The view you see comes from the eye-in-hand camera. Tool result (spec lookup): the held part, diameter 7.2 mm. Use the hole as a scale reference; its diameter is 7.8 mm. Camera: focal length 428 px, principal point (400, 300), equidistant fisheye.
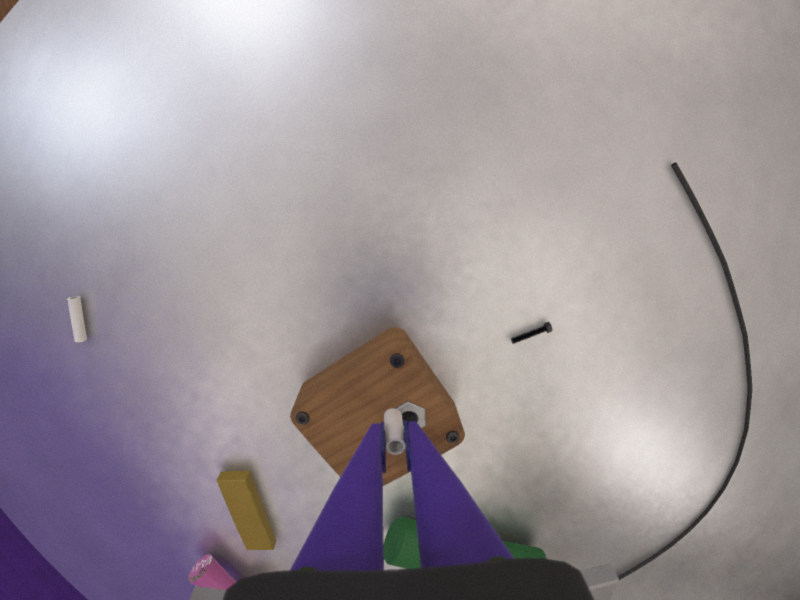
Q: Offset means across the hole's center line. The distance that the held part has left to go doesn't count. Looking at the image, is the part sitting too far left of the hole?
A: Yes

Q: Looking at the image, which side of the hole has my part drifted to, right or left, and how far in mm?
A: Left, 6 mm

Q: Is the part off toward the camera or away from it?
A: toward

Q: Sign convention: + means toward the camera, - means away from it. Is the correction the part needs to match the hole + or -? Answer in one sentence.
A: The correction is -.
